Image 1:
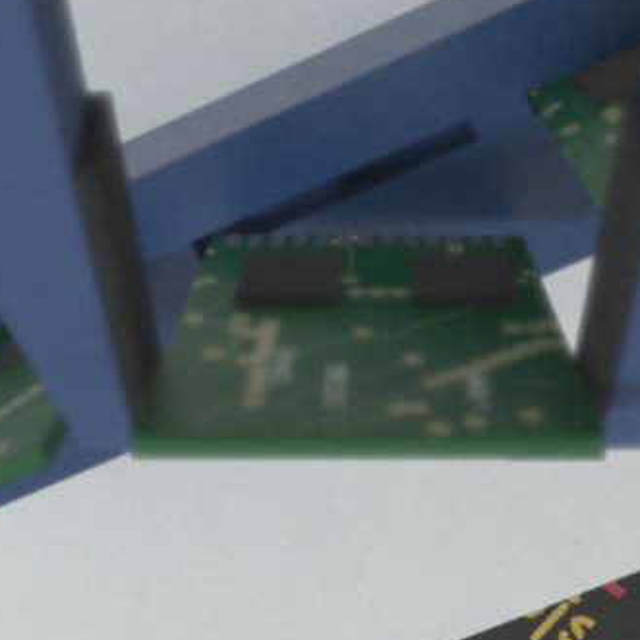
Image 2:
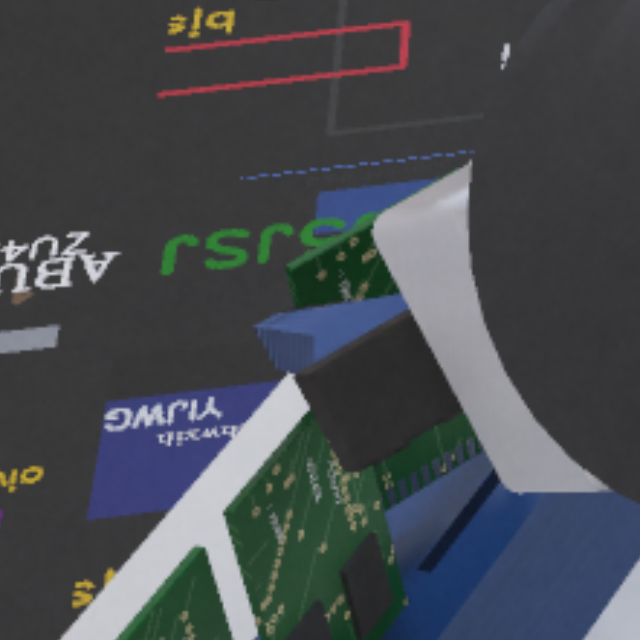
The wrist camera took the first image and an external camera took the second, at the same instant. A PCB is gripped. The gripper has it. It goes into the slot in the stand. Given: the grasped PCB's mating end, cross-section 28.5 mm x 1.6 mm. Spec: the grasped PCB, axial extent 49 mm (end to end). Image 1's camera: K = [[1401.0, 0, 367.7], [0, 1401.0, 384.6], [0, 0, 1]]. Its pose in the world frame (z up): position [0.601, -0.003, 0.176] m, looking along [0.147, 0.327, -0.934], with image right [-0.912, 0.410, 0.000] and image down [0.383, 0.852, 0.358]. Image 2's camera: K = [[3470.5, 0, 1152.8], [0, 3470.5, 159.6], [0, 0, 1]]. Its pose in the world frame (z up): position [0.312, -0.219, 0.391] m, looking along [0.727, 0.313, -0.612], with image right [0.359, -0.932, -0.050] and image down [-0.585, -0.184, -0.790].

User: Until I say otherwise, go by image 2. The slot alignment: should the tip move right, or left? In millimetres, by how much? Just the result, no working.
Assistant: right, 4.6 mm

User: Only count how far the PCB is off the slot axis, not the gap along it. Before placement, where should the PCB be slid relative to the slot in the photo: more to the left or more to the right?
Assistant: It should be slid more to the right.

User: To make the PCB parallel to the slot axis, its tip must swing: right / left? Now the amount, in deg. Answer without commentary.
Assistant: 0°

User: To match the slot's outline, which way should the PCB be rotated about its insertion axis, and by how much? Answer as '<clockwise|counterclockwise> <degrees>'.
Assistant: counterclockwise 24

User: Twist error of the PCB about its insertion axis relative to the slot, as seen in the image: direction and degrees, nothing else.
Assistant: clockwise 24°

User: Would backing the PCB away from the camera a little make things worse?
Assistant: Yes
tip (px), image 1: (368, 242)
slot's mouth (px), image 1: (332, 191)
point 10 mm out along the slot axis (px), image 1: (329, 217)
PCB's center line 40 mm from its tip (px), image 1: (368, 396)
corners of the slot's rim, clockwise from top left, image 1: (190, 242), (469, 117), (478, 140), (200, 263)
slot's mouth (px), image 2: (474, 504)
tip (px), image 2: (435, 477)
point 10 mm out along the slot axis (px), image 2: (463, 453)
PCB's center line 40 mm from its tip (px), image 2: (386, 267)
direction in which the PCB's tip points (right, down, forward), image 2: [0.04, 0.78, 0.62]
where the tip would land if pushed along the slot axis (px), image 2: (441, 504)
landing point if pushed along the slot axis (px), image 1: (368, 227)

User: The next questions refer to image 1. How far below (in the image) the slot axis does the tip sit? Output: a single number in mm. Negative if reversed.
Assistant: 3.5

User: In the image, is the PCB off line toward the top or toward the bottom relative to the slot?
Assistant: Toward the bottom
